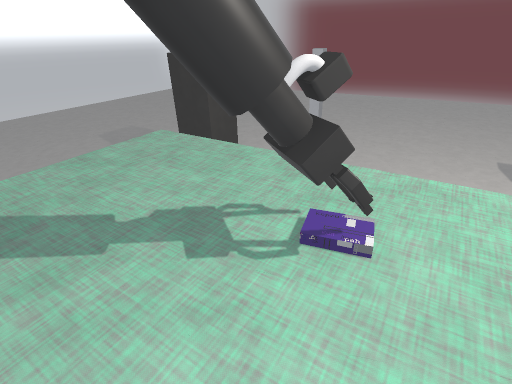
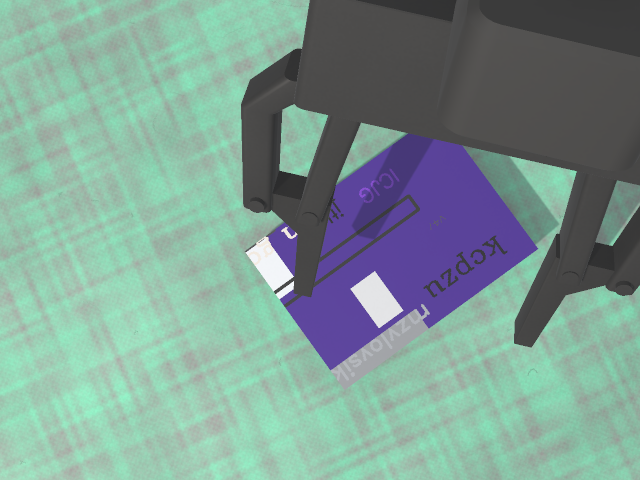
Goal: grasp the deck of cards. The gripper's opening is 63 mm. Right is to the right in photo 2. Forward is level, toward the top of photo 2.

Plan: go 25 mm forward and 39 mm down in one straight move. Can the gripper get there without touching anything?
No
